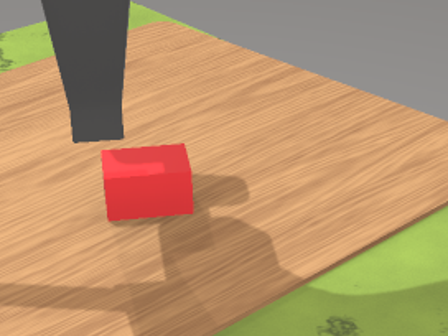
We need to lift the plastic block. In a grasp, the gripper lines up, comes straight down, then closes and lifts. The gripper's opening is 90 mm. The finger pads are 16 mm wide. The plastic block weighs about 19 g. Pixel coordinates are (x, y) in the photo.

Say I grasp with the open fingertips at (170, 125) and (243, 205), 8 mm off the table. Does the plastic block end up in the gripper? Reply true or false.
false
